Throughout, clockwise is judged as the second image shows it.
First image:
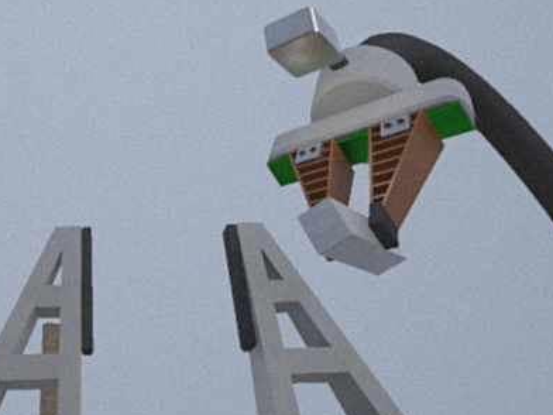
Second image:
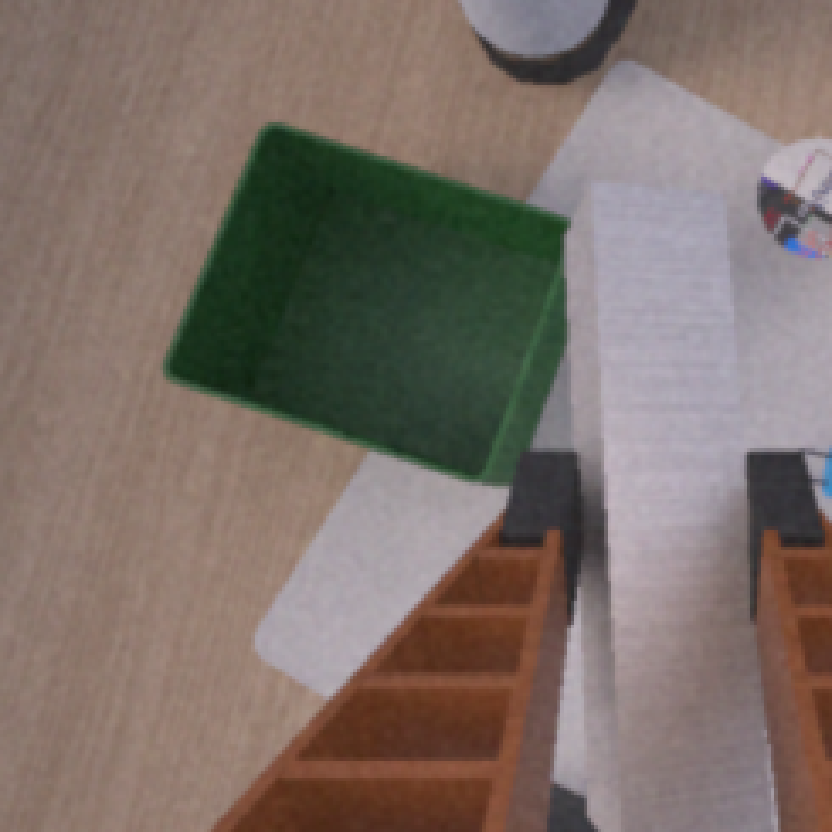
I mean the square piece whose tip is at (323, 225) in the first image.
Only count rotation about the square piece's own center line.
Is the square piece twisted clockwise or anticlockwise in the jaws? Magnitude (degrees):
18 deg clockwise

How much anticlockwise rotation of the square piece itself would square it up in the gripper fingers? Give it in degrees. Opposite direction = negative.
18
